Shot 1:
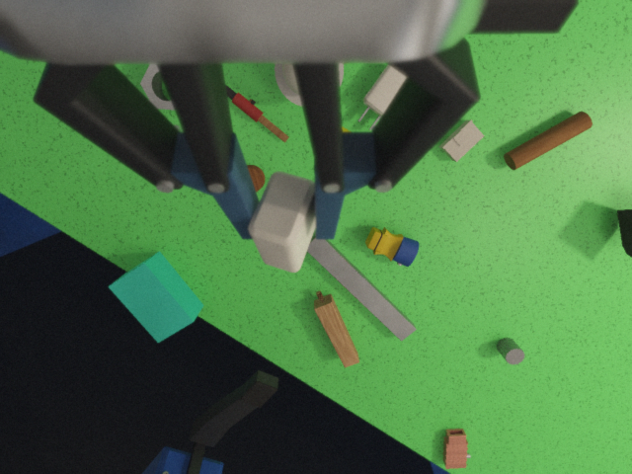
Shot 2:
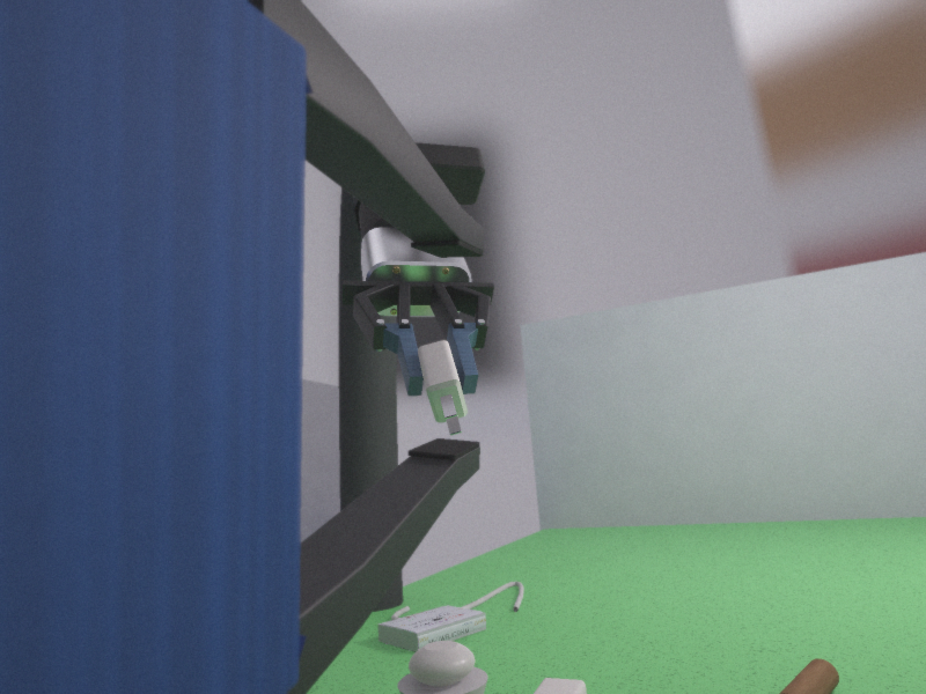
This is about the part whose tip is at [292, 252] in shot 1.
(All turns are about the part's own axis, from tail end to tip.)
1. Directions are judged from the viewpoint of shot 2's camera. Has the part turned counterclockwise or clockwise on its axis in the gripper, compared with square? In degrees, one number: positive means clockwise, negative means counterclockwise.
-18
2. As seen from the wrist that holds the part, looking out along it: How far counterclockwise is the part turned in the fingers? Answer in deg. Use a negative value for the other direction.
-18
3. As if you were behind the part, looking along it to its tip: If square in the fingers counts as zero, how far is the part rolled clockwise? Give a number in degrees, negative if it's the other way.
18
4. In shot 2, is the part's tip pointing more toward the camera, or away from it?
toward
